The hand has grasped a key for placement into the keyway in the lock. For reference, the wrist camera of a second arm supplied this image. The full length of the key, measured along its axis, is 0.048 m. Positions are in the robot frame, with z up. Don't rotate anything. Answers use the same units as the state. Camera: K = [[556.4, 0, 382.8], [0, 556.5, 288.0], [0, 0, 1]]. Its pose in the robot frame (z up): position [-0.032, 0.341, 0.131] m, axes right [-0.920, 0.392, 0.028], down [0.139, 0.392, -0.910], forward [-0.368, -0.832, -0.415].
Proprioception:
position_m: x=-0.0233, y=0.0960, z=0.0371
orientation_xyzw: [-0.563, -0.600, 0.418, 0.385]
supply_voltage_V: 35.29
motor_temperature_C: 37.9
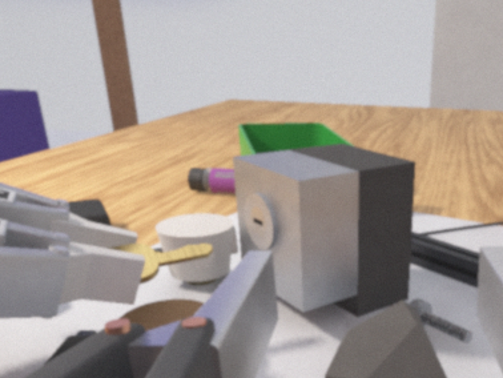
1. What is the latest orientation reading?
[-0.563, -0.600, 0.418, 0.385]
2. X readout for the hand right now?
-0.0233 m
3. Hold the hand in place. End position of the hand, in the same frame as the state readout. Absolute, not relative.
x=-0.0233, y=0.0960, z=0.0371
